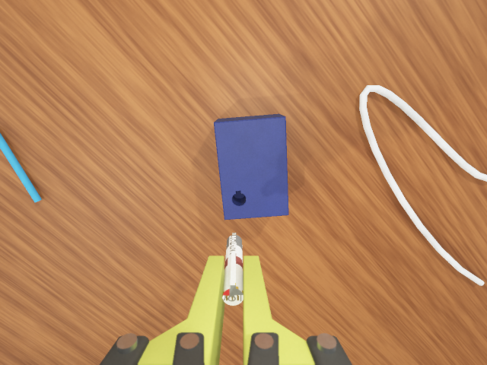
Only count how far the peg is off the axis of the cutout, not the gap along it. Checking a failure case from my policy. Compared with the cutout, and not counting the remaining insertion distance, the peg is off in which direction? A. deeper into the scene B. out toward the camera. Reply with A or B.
A
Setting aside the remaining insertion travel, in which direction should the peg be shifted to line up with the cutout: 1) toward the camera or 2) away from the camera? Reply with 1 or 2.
1
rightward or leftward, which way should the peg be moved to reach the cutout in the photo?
rightward
